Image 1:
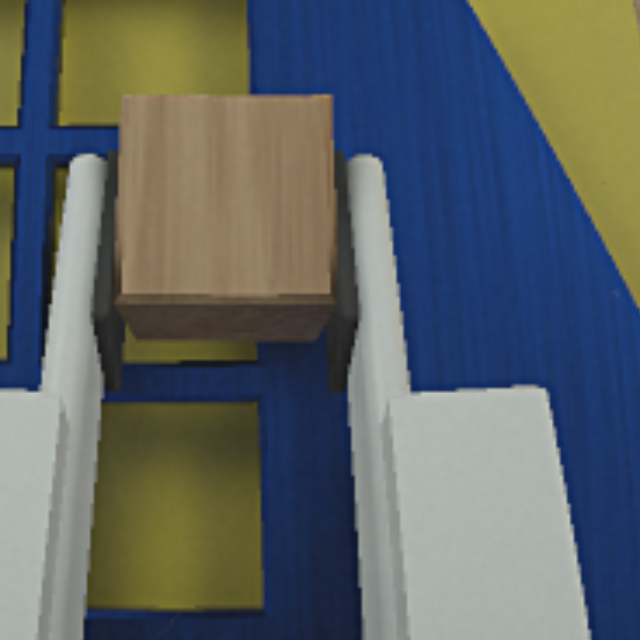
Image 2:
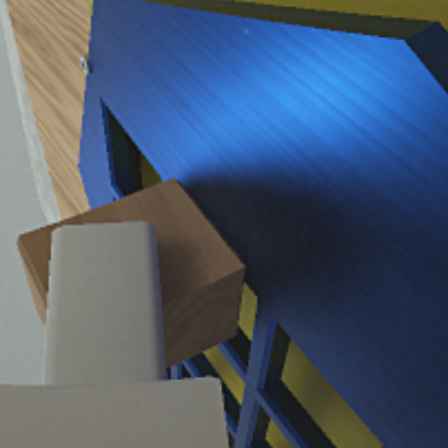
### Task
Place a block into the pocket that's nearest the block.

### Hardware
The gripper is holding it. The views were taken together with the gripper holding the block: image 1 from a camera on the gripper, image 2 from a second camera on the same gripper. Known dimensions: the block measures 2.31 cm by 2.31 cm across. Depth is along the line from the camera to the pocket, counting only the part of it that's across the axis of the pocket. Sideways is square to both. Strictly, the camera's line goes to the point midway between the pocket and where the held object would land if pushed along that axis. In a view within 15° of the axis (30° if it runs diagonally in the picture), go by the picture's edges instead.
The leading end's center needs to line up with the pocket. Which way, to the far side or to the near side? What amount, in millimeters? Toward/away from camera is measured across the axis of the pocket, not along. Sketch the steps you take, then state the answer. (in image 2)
Image 2: leading end at (209,256), pocket at (209,286)
Image 1: leading end at (225,256), pocket at (151,257)
Let g be the gap along the axis, d the offset away from image 2's camera, and s the offset downward in image 2
s ≈ -5.1 mm
In image 2 it looks -2.4 mm out along the axis: 0.96 g + 0.29 d + 0.01 s = -2.4
In image 1 it looks 9.5 mm across the axis (right is positive): -0.66 d - 0.75 s = 9.5
Solving: g = 0.2 mm, d = -8.6 mm
So: 8.6 mm to the far side
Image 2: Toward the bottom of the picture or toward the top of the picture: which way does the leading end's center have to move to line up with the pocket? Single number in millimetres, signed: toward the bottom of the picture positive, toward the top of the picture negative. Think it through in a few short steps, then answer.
Leading end at (209,256), pocket at (209,286)
Gap along the axis ≈ 0.1 mm
Pushed straight in, it lands at (210,256)
Its miss has a component of 26.7 px toward the top of the picture
Scale that way ≈ 5.19 px/mm
Offset = 26.7 / 5.19 = 5.1 mm
So: 5.1
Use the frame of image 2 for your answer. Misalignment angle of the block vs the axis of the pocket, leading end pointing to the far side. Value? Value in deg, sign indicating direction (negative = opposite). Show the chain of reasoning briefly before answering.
If it were straight, the block would be seen about 72° from end-on
It's seen about 72° from end-on
Its back end leans 72 - 72 = 0°
So: 0
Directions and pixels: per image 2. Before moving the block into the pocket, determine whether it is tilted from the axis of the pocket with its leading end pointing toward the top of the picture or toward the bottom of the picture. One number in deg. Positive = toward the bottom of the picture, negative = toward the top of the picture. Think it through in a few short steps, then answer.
Leading end at (209,256)
10 mm back along its center line: (159,279)
If it were straight, that would be at (159,279)
The difference has a component of 0.0 px toward the top of the picture
At about 5.5 px/mm, that's 0.0 / 5.5 = 0.0 mm
Its back end leans asin(0.0 / 10) = 0° that way
So: 0
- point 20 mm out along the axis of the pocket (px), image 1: (139,220)
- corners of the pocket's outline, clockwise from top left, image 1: (52,159), (252,157), (258,358), (46,359)
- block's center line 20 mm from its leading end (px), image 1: (226,219)
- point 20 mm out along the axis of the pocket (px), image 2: (111,329)
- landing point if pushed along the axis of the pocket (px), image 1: (225,257)
